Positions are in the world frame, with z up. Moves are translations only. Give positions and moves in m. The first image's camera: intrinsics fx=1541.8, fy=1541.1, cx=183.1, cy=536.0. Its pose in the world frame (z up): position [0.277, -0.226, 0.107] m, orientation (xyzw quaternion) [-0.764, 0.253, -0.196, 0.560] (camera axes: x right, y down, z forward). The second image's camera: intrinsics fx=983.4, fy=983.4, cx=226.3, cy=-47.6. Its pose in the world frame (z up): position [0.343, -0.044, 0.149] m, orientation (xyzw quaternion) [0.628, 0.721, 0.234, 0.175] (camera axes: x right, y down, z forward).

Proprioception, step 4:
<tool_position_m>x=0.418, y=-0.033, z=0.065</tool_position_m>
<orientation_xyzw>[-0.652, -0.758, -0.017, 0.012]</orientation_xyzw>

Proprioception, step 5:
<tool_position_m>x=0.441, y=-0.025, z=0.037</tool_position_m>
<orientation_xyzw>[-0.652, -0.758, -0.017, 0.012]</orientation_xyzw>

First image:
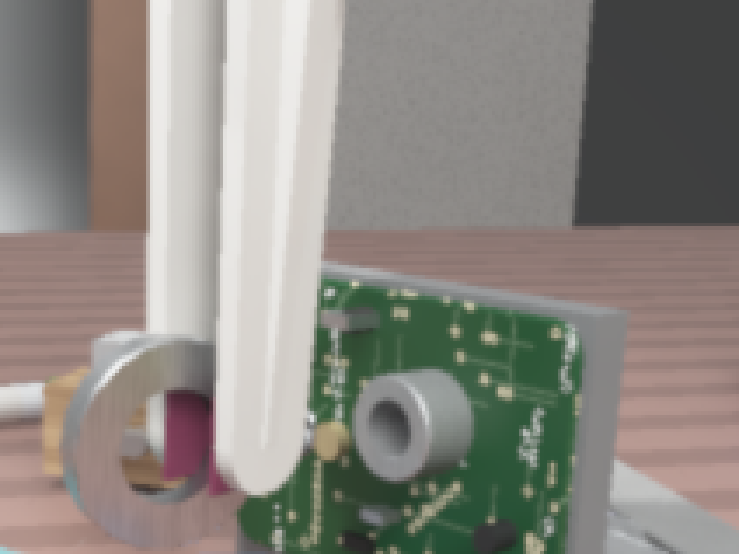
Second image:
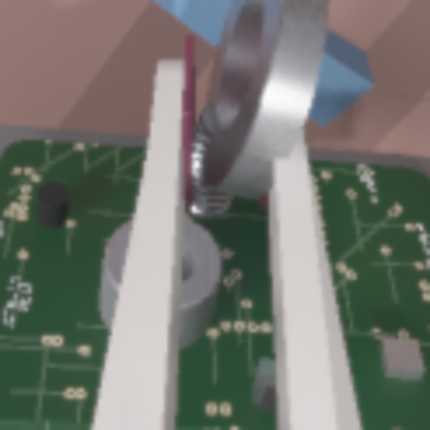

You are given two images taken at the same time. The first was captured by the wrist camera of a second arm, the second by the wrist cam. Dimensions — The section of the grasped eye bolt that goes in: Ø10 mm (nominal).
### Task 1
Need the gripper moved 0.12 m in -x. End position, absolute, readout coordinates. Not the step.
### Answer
x=0.321, y=-0.025, z=0.037
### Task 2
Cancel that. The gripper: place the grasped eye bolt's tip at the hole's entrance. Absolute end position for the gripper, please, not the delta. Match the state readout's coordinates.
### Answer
x=0.459, y=-0.029, z=0.035
